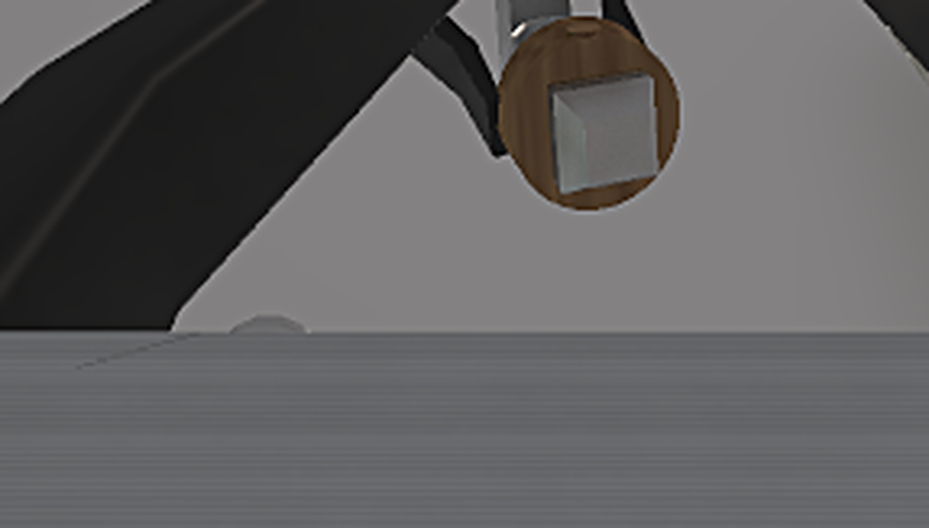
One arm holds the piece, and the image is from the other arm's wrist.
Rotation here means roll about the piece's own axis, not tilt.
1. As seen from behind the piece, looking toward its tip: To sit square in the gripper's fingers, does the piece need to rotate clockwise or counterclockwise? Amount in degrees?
Clockwise, 6°
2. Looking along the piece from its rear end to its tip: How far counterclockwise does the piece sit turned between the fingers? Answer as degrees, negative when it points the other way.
6
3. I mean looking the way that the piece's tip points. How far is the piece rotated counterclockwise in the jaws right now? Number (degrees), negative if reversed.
6
